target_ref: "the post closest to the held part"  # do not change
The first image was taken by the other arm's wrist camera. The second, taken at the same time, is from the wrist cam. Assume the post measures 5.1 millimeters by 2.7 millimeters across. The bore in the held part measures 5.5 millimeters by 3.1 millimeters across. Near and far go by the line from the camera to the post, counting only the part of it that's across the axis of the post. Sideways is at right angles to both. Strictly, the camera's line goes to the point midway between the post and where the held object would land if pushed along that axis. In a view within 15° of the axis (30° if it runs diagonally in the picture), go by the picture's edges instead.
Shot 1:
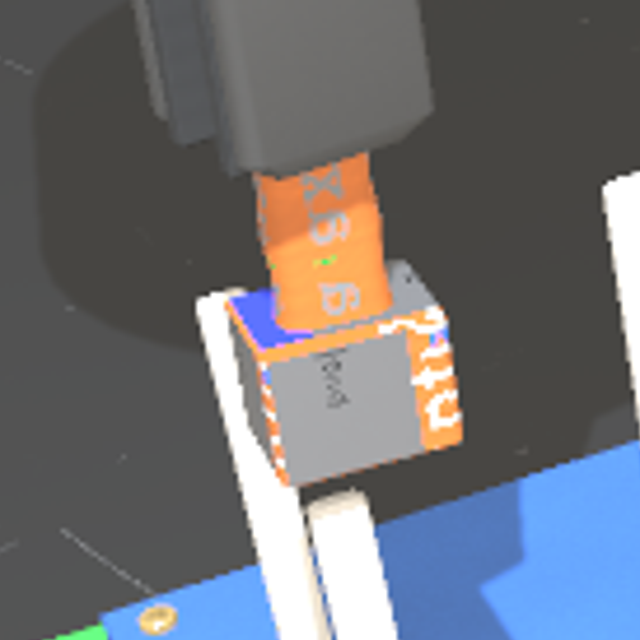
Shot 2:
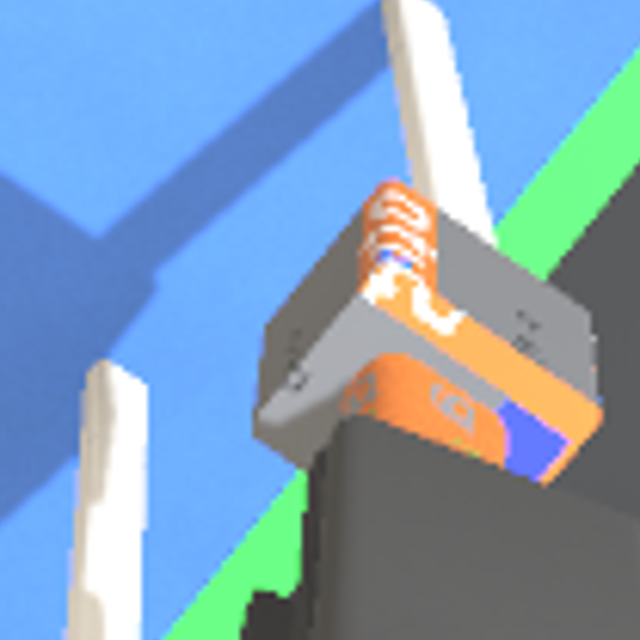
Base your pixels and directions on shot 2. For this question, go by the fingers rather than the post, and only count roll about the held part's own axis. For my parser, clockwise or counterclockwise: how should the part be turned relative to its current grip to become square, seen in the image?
counterclockwise
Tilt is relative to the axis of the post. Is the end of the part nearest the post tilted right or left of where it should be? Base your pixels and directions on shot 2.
right
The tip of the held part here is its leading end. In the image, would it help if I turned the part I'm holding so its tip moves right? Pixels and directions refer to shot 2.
No
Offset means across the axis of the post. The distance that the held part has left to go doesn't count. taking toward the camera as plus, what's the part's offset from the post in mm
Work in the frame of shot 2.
+1.5 mm
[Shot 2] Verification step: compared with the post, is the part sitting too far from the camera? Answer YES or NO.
NO
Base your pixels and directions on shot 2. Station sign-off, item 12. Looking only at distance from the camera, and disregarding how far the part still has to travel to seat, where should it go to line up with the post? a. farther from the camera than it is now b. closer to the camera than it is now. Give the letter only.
a
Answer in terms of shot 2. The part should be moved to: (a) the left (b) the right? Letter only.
b
